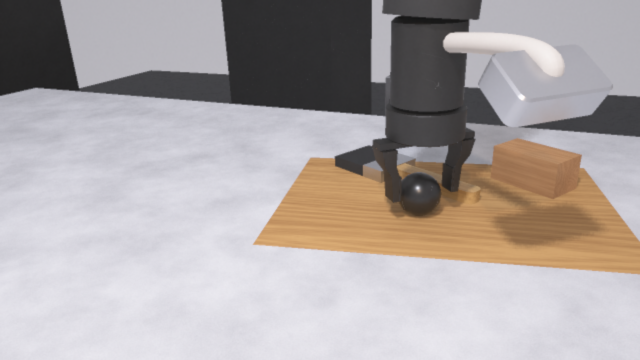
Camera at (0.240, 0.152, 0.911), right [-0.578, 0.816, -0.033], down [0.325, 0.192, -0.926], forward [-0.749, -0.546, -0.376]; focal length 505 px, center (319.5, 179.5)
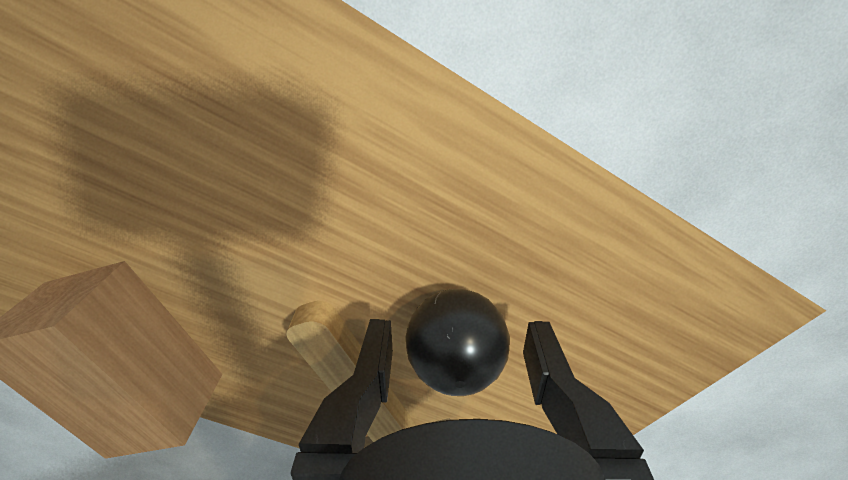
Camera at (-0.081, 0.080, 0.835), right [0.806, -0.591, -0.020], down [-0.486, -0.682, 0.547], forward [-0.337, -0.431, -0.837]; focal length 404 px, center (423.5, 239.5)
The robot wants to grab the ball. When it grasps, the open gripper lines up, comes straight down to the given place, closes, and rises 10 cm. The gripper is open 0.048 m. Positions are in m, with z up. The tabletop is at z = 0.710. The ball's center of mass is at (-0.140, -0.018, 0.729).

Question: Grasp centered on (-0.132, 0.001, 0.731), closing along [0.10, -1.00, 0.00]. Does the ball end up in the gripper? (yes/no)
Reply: no
